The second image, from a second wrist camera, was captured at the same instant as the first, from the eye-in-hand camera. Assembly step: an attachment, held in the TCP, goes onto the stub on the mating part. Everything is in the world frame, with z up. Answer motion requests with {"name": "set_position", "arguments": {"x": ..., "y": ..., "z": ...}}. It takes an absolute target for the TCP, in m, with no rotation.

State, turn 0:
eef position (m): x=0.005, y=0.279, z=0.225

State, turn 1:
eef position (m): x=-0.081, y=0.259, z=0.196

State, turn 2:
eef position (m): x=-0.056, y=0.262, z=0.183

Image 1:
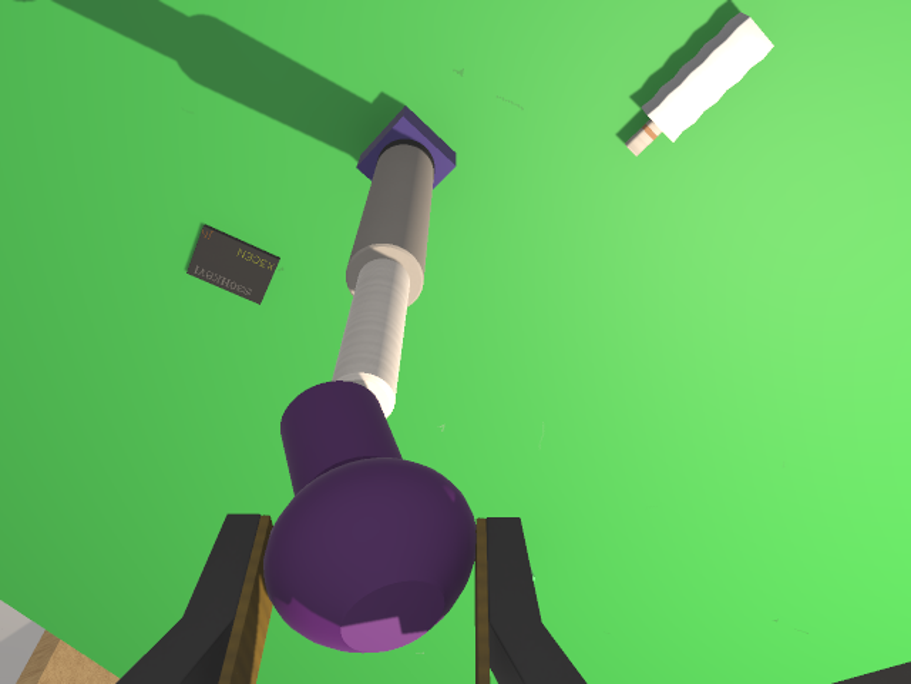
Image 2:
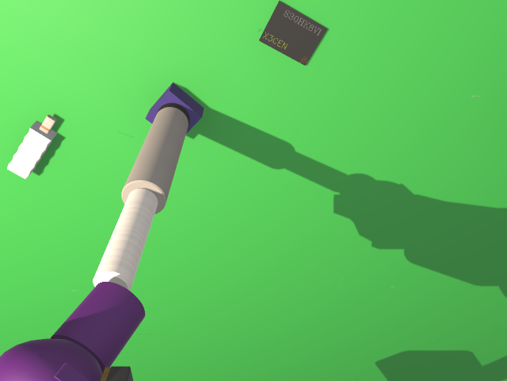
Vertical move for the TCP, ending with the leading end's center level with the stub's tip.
{"name": "set_position", "arguments": {"x": -0.056, "y": 0.262, "z": 0.177}}

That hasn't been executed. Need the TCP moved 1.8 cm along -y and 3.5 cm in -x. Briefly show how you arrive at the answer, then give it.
Now at x=-0.056, y=0.262, z=0.183
Move by x=-0.035, y=-0.018, z=0.000
x: -0.056 - 0.035 = -0.091
y: 0.262 - 0.018 = 0.244
z: 0.183 + 0.000 = 0.183
Final answer: {"name": "set_position", "arguments": {"x": -0.091, "y": 0.244, "z": 0.183}}
